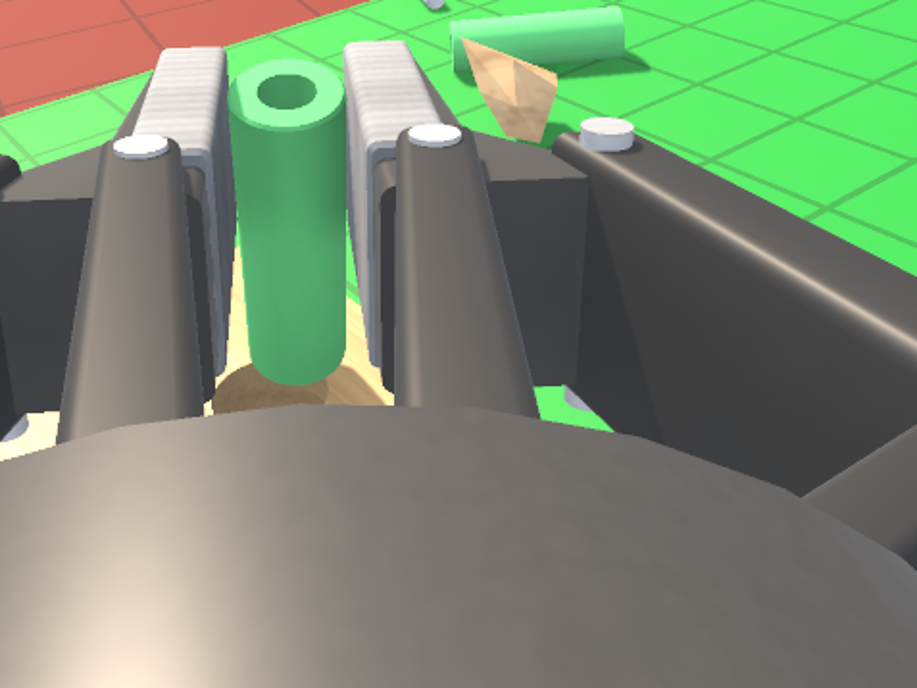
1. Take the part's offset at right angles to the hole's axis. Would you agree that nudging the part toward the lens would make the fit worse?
No

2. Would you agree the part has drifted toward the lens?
No

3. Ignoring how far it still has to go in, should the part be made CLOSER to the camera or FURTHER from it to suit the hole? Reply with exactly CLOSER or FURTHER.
CLOSER

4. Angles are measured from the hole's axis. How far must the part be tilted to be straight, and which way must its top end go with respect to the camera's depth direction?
14 degrees, top end away from the camera

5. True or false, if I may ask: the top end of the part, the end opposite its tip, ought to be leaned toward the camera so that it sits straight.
False

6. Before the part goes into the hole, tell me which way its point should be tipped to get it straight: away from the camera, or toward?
Toward

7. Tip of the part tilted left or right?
Left

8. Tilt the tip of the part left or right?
Right

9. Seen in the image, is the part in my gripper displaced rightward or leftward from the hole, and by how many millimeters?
Rightward, 5 mm

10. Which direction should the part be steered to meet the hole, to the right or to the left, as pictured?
It should be steered to the left.

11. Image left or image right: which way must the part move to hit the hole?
Image left
